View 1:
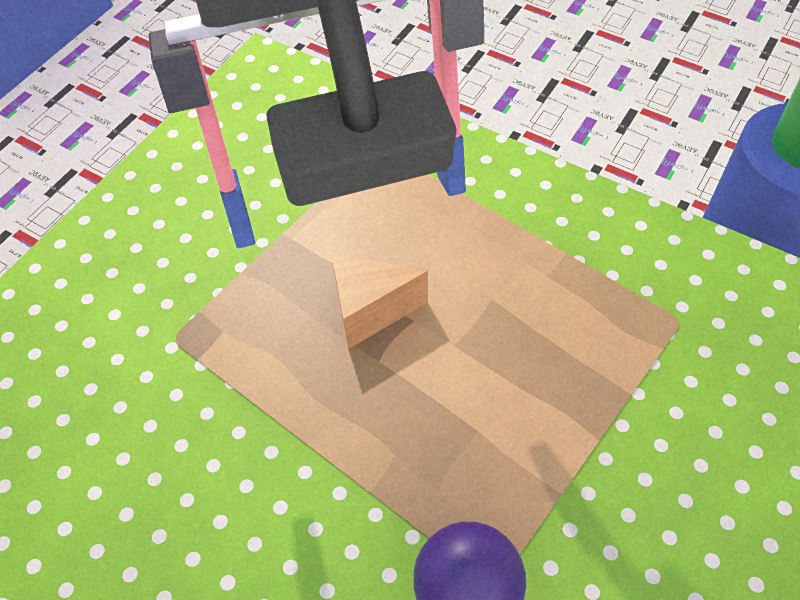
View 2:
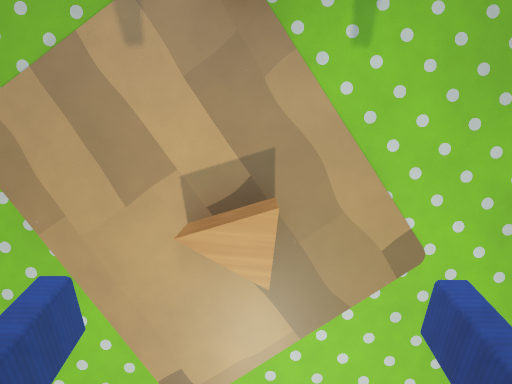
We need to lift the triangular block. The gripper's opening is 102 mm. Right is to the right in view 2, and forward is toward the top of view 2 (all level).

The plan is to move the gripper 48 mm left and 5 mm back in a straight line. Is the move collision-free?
Yes
